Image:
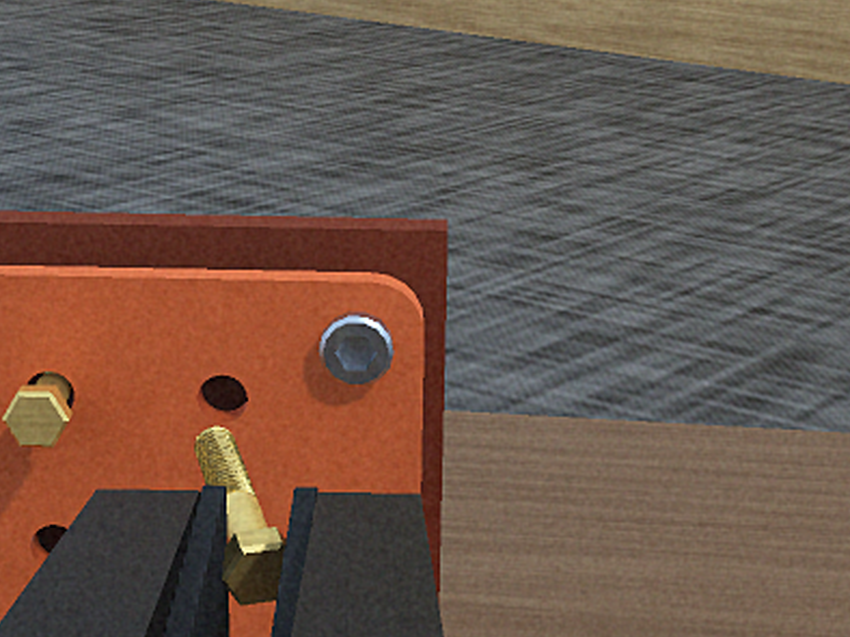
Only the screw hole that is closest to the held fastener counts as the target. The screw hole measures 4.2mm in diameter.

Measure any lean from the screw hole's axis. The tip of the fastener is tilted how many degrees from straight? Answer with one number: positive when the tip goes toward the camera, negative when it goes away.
+7°

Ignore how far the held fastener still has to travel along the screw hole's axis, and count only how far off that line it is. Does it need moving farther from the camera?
Yes.

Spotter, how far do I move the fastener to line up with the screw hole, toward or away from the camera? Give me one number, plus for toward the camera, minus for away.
-4.6 mm

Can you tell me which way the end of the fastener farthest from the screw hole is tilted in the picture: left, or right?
Right
